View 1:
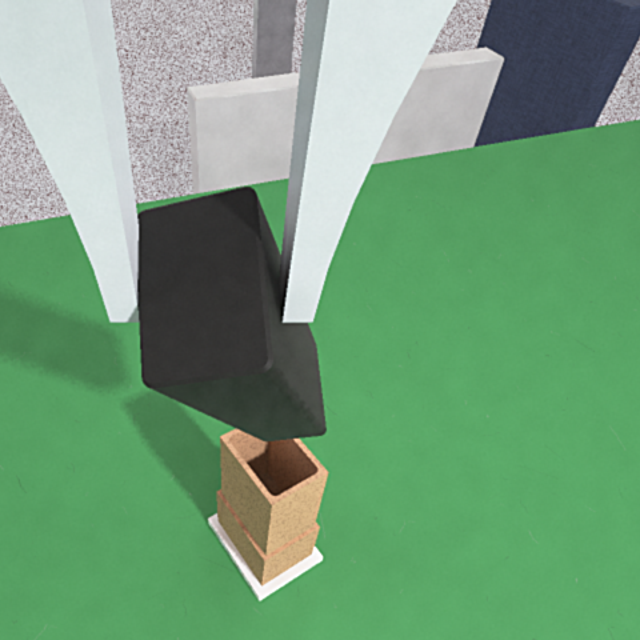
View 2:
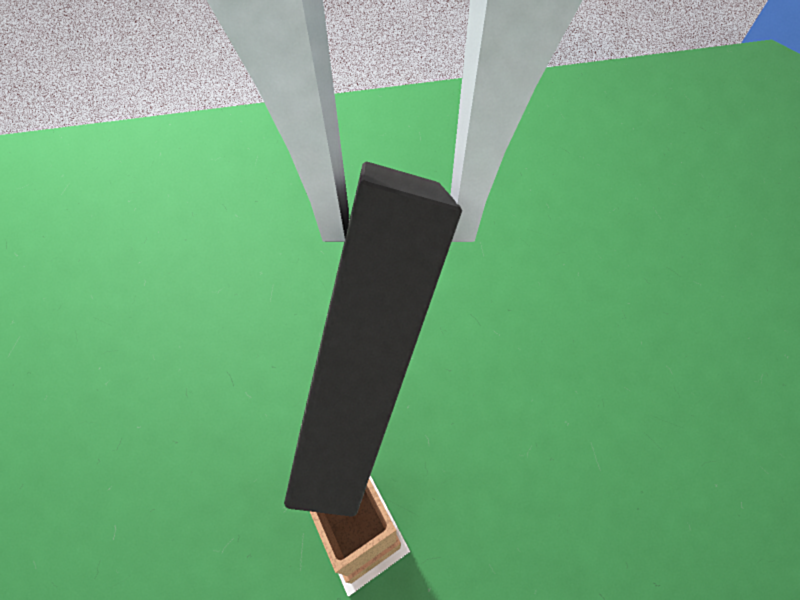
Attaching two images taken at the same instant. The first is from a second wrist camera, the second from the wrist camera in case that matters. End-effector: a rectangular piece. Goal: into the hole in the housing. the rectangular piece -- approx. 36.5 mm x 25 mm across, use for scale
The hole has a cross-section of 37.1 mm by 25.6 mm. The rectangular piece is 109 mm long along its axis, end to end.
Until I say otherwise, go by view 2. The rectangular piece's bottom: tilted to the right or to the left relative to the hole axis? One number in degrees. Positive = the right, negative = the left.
-15
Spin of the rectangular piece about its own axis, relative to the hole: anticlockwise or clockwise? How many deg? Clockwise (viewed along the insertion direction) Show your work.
Across its bottom, its midline runs from (294, 465) to (356, 473)
Matched to the hole, that would run from (296, 479) to (352, 460)
So it's rolled about 32° clockwise
=> 32 deg clockwise
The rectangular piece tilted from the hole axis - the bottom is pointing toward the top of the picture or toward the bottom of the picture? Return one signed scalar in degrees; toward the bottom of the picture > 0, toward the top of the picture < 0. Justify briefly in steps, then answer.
Bottom at (325, 469)
50 mm back along its center line: (356, 361)
If it were straight, that would be at (300, 424)
The difference has a component of 74.5 px toward the top of the picture
At about 3.17 px/mm, that's 74.5 / 3.17 = 23.5 mm
Its top leans asin(23.5 / 50) = 28° that way, so its bottom points toward the bottom of the picture
=> 28
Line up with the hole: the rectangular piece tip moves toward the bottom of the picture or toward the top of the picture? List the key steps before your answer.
Bottom at (325, 469), hole at (345, 505)
Gap along the axis ≈ 49.3 mm
Pushed straight in, it lands at (340, 495)
Its miss has a component of 10.0 px toward the top of the picture
Scale that way ≈ 2.36 px/mm
Offset = 10.0 / 2.36 = 4.2 mm
=> down
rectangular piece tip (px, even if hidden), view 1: (288, 391)
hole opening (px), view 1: (272, 454)
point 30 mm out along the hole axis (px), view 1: (277, 413)
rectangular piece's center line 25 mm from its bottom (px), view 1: (277, 377)
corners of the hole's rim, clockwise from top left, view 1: (227, 438), (272, 414), (320, 470), (273, 498)
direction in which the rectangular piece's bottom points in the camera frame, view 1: [0.28, 0.18, 0.94]
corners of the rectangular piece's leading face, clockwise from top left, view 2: (301, 430), (357, 439), (354, 516), (285, 507)
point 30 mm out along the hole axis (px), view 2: (337, 492)
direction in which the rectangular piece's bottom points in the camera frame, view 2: [-0.28, 0.88, 0.39]
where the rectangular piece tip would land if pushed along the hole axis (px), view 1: (279, 461)
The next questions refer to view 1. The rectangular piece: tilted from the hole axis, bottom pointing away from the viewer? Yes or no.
yes
